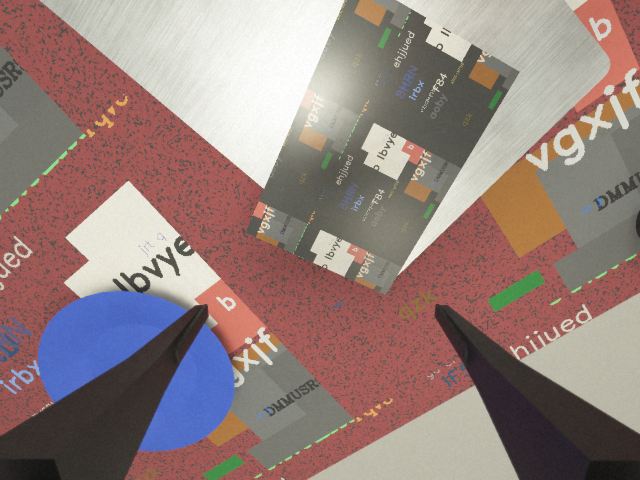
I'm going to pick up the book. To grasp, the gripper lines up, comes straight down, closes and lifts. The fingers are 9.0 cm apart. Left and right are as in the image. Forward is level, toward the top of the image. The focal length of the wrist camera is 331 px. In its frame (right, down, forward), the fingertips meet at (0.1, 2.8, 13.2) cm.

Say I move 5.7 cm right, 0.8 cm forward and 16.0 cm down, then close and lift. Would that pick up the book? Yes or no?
No

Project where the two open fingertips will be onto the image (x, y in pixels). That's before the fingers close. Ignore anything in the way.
(335, 205) and (441, 204)

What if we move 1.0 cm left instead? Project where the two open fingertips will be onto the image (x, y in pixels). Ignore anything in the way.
(183, 309) and (409, 309)

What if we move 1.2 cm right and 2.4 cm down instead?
(249, 284) and (443, 284)

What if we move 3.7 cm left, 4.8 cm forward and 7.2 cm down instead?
(176, 168) and (336, 168)

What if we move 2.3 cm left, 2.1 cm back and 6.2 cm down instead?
(206, 288) and (357, 288)
